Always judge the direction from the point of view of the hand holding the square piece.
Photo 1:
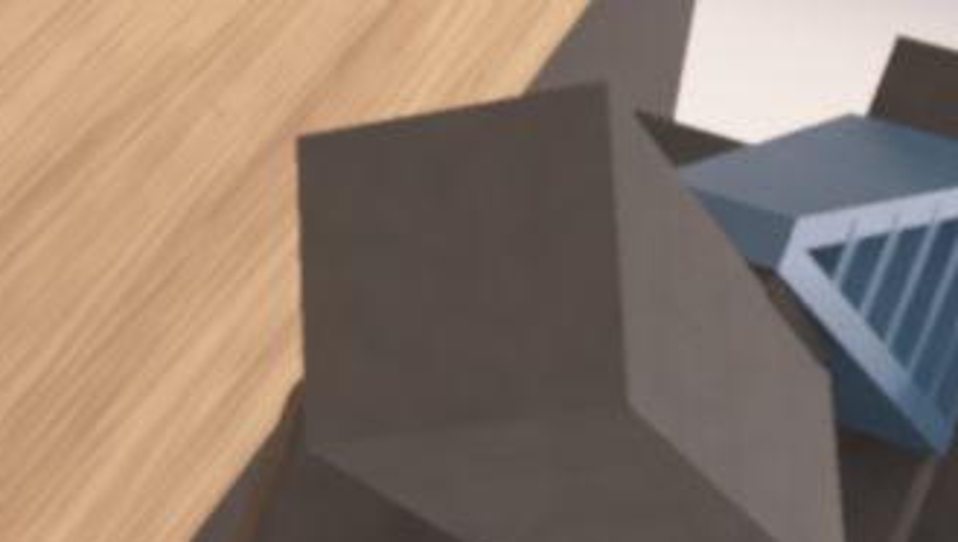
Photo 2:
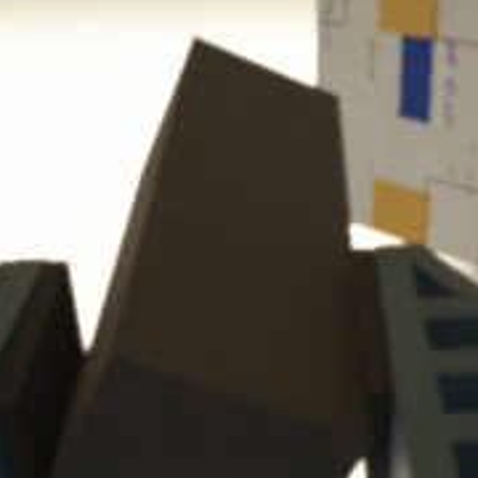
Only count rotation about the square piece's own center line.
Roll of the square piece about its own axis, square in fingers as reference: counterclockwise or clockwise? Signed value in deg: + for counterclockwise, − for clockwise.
-26.2
